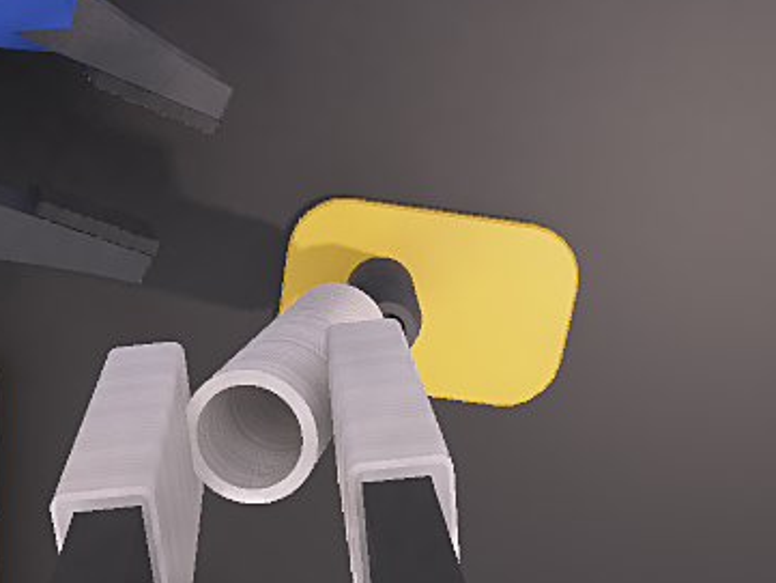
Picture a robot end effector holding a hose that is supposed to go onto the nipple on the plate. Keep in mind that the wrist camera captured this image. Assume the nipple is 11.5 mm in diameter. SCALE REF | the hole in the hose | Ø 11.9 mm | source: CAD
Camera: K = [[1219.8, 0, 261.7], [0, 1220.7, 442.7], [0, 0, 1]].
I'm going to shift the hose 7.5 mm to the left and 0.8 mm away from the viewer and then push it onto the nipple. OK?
Not yet. That move goes the wrong way. Tilt the hose's back end 10.1 degrees to the right and 4.2 degrees away from the viewer, pivoting on its leading end. Move the hose 7.5 mm to the right and 0.8 mm away from the viewer. Then slide it straight on.

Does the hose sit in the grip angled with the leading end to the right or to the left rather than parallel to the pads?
right

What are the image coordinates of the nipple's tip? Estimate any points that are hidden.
[386, 331]

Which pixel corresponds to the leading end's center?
[335, 333]

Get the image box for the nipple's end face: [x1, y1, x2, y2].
[356, 302, 416, 360]

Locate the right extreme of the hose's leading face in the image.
[386, 330]

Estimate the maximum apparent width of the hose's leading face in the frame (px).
102 px

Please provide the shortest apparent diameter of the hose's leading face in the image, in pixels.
98 px

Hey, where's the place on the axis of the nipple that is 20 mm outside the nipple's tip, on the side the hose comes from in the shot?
[392, 372]

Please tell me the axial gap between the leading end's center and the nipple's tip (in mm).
1.5 mm

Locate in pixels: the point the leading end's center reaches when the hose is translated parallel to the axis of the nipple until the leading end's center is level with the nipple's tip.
[335, 330]

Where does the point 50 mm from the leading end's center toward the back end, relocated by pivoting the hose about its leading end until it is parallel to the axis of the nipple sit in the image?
[337, 458]

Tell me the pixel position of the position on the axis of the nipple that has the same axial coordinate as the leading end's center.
[386, 334]
